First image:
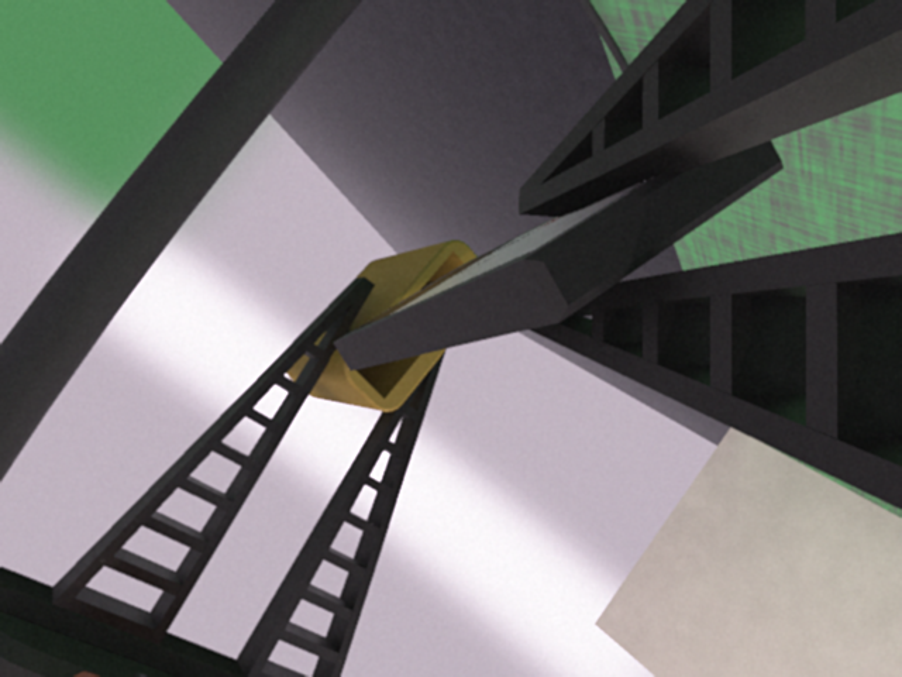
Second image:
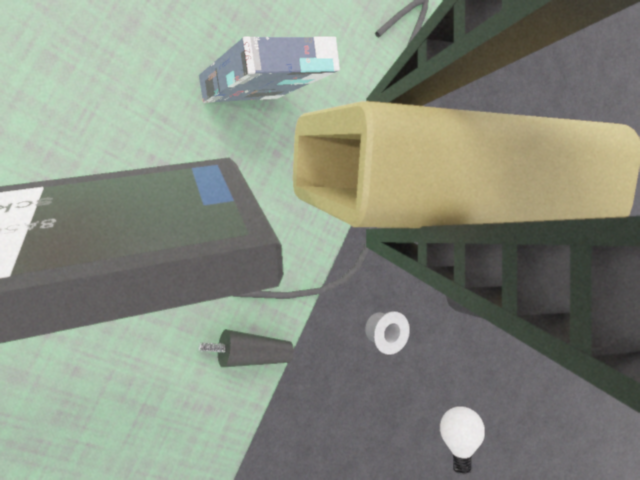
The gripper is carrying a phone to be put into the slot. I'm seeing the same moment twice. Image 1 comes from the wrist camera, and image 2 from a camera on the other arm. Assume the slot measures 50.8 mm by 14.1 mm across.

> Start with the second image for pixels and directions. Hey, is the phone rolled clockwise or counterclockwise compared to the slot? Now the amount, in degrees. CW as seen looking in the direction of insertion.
Clockwise, 16.6°
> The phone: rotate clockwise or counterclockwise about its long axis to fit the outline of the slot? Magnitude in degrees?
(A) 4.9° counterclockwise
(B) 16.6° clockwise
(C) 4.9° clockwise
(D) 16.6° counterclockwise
D
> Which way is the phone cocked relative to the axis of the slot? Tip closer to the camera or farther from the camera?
Farther
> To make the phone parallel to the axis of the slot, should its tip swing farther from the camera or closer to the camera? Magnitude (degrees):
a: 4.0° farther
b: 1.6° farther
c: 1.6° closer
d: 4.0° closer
c
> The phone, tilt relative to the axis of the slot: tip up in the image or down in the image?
Up
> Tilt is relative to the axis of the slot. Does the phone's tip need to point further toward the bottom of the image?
Yes
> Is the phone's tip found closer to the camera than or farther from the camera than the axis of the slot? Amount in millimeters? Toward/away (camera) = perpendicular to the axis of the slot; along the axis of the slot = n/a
Closer, 6.5 mm
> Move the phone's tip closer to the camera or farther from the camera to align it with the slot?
Farther
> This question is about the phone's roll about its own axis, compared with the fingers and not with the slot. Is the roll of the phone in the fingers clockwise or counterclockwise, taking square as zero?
Counterclockwise
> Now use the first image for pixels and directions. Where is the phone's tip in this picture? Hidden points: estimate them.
(408, 315)
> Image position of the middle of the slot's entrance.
(420, 322)
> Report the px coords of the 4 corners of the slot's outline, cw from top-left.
(453, 251), (480, 282), (384, 399), (353, 368)
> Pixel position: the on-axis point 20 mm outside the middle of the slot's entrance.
(452, 320)
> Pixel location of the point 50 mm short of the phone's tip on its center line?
(479, 286)
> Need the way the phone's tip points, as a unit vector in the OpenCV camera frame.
[-0.37, 0.10, 0.92]
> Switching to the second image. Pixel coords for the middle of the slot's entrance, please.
(321, 165)
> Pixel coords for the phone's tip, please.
(256, 210)
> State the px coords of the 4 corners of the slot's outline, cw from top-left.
(298, 135), (361, 133), (355, 210), (296, 186)
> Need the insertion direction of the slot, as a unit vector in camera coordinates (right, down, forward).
[0.96, 0.01, 0.27]
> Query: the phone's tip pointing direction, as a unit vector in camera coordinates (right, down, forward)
[0.95, -0.17, 0.28]
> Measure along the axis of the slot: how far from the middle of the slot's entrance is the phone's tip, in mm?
15.8 mm
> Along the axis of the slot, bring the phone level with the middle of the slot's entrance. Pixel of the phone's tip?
(327, 212)
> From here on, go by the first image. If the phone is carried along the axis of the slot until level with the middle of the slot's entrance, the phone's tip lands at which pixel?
(384, 317)
